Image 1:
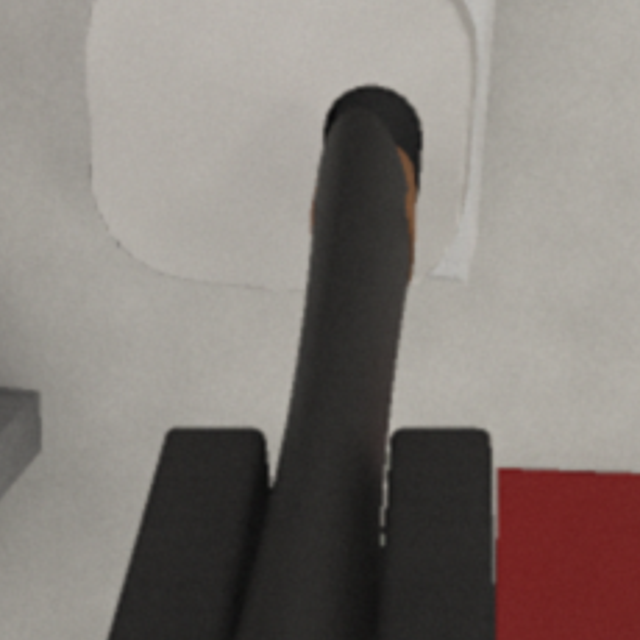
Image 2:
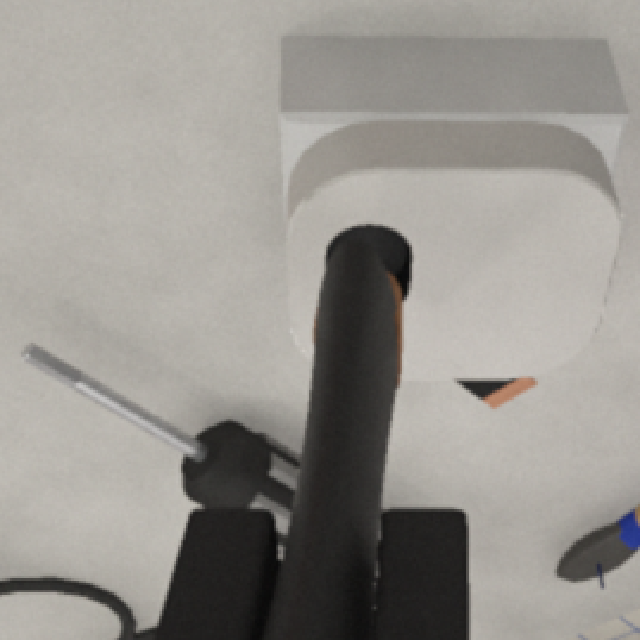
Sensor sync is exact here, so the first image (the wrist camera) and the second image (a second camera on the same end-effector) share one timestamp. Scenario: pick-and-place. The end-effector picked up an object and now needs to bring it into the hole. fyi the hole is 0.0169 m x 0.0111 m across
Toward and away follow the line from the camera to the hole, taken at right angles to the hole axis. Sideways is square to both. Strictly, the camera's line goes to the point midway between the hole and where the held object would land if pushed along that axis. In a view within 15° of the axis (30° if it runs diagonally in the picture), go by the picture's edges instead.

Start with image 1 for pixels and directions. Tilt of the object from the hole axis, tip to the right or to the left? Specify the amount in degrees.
11° left
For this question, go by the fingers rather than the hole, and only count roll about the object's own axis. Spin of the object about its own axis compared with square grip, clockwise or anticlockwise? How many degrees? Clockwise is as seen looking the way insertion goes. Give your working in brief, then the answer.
Across its tip, its midline runs from (322,197) to (413,197)
Square in the fingers, that would run from (322,197) to (413,197)
So it's rolled about 0°
Answer: 0°
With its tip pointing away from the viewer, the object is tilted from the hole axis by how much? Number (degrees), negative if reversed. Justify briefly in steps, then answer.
Tip at (368,197)
50 mm back along its center line: (327,530)
If it were straight, that would be at (264,386)
The difference has a component of 107.8 px away from the viewer
At about 11.58 px/mm, that's 107.8 / 11.58 = 9.3 mm
Its back end leans asin(9.3 / 50) = 11° that way, so its tip points toward the viewer
Answer: -11
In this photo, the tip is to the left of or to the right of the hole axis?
Right
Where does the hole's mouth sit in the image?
(371,158)
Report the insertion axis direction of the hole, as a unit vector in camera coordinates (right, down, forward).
[0.10, -0.34, 0.94]
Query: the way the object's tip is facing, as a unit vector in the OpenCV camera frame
[0.02, -0.57, 0.82]
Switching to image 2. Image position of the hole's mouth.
(368,272)
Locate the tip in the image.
(362,315)
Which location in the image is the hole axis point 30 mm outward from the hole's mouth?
(377,450)
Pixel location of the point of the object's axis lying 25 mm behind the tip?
(347,433)
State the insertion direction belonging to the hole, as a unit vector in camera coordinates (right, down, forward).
[-0.07, -0.76, 0.64]
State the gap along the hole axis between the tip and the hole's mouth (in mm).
9.6
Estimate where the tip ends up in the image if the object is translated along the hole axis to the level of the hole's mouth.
(360,262)
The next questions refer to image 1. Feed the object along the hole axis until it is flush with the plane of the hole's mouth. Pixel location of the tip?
(380,174)
